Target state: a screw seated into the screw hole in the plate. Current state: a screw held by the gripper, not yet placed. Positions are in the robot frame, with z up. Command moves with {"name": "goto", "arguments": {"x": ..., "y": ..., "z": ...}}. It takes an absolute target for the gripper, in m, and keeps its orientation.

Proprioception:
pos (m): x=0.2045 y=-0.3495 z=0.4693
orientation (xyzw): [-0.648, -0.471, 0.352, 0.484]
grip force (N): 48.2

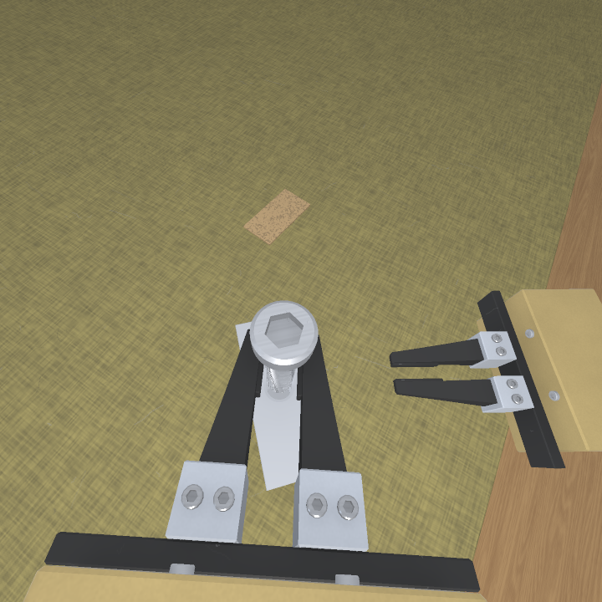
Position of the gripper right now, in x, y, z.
x=0.2045 y=-0.3495 z=0.4693
